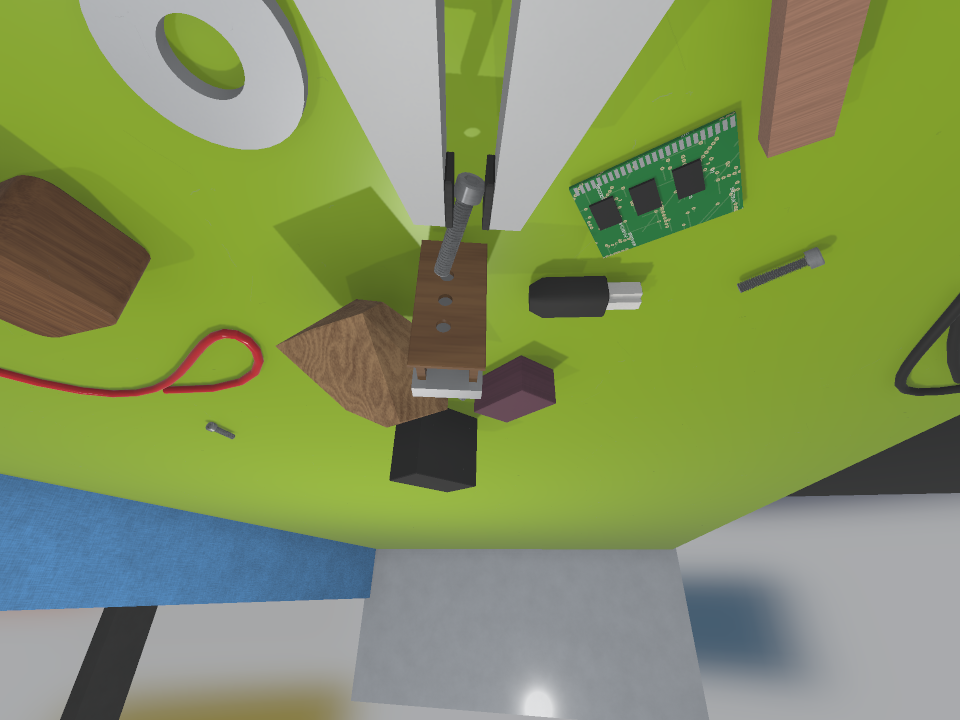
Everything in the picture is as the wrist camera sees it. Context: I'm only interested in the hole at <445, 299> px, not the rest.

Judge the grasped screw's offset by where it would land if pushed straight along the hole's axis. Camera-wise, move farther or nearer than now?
Farther

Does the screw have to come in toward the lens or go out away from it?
out

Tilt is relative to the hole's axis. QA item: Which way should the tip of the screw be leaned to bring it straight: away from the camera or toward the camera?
The tip should be leaned 10° away from the camera.

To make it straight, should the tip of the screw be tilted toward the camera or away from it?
The tip should be tilted 10° away from the camera.

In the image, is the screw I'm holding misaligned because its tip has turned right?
No

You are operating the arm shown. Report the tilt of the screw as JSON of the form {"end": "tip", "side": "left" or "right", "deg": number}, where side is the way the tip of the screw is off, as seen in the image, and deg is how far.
{"end": "tip", "side": "left", "deg": 16}

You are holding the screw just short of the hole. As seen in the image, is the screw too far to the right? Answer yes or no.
No

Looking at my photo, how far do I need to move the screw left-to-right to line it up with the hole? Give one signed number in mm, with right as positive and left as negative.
+1 mm

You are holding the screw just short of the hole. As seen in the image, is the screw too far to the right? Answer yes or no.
No
